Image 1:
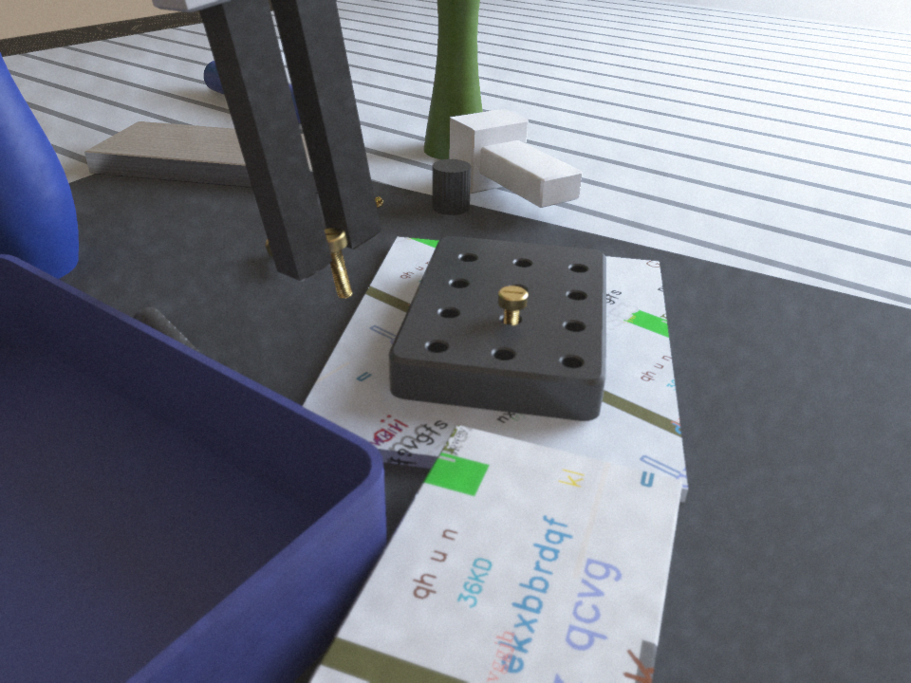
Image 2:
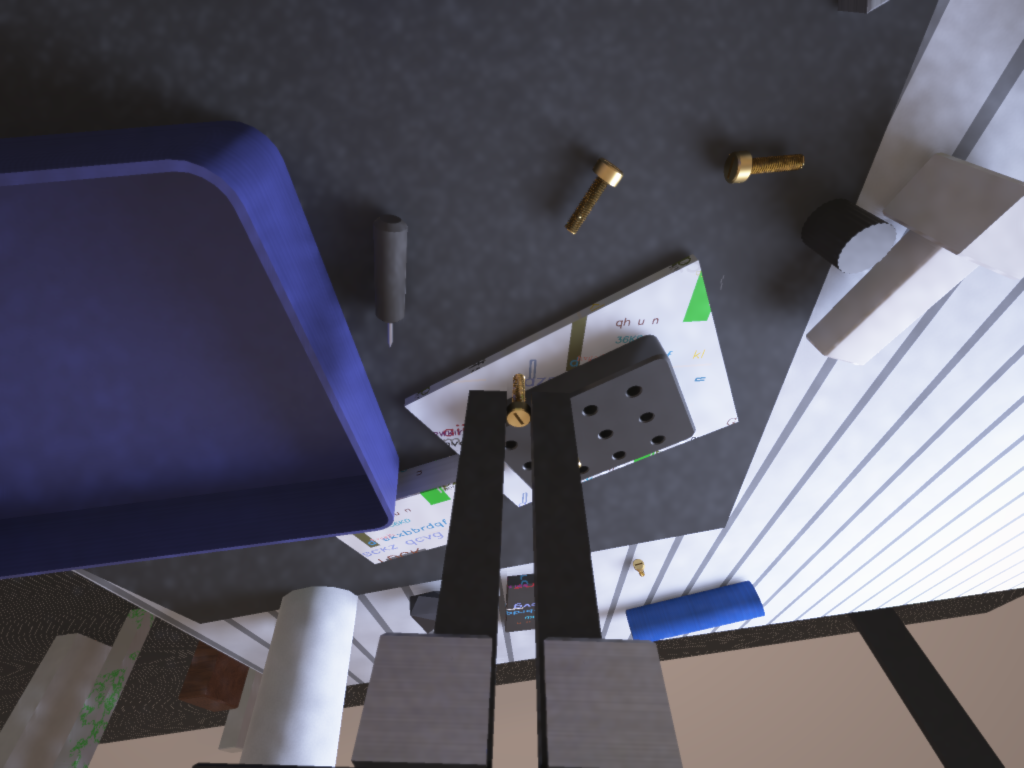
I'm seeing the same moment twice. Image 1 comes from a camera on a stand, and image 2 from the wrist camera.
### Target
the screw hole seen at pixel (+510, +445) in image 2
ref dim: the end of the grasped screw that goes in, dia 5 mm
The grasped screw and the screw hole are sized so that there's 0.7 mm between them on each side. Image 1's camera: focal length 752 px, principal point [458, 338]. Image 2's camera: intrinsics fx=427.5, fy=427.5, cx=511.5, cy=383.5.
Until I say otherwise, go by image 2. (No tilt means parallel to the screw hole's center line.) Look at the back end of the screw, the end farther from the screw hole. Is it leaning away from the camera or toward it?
Toward it
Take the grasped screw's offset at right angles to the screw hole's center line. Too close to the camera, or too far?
Too close.
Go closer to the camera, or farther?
Farther.
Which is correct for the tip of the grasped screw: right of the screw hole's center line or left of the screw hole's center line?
Right
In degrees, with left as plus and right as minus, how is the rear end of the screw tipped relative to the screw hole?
+7°
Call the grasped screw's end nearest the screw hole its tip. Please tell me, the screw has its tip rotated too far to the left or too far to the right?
Too far to the right.
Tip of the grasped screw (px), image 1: [344, 294]
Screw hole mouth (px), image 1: [437, 346]
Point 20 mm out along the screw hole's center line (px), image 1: [437, 290]
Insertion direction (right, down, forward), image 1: [-0.02, 0.84, 0.54]
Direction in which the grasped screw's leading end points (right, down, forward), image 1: [0.11, 0.80, 0.59]
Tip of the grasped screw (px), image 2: [518, 378]
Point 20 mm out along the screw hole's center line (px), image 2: [515, 480]
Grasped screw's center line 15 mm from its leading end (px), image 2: [518, 402]
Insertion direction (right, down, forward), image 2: [-0.11, -0.69, 0.72]
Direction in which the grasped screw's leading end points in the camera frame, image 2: [0.02, -0.64, 0.77]
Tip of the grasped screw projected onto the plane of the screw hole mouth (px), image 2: [518, 377]
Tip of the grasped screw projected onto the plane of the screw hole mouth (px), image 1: [345, 296]
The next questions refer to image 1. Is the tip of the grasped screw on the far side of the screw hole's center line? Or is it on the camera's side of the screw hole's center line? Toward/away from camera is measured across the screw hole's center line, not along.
Far side
